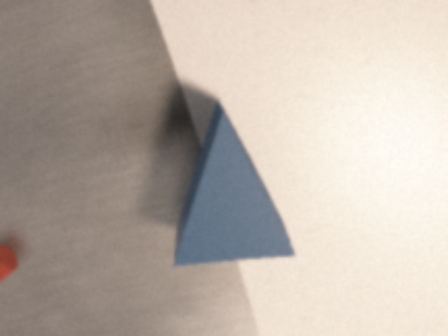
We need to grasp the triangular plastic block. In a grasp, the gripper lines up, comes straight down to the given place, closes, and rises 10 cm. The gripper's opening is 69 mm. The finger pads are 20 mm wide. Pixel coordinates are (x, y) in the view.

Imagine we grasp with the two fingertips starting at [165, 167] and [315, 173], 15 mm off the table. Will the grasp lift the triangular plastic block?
Yes
